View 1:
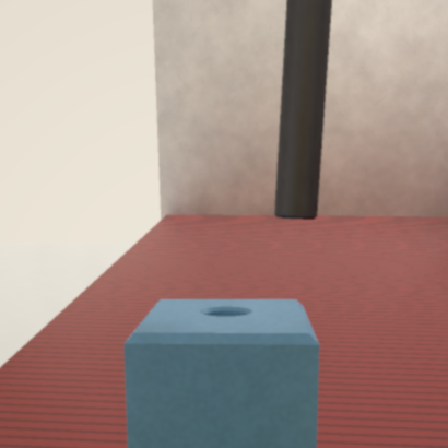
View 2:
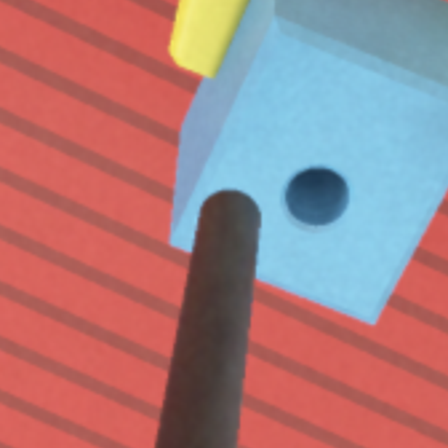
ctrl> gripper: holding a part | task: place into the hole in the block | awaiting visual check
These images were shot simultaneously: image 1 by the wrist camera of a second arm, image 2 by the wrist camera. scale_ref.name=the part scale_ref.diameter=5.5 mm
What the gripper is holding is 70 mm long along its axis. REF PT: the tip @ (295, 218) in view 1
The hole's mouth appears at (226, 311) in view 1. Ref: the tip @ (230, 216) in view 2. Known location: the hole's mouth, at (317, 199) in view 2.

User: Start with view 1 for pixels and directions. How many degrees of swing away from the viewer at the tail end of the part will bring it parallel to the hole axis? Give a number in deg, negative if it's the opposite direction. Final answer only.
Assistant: -1

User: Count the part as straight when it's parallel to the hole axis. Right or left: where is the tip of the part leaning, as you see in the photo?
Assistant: left

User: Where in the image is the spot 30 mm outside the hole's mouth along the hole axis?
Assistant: (225, 70)

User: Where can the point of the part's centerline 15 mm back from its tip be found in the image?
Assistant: (303, 95)

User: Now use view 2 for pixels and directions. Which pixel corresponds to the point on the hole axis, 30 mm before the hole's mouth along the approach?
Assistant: (332, 357)

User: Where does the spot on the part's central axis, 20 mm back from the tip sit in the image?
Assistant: (214, 325)

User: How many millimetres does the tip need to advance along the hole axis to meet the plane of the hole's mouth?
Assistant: 12.1 mm

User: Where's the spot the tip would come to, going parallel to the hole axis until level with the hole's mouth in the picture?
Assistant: (231, 162)

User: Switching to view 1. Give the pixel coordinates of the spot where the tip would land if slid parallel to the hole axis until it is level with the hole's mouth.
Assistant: (293, 311)
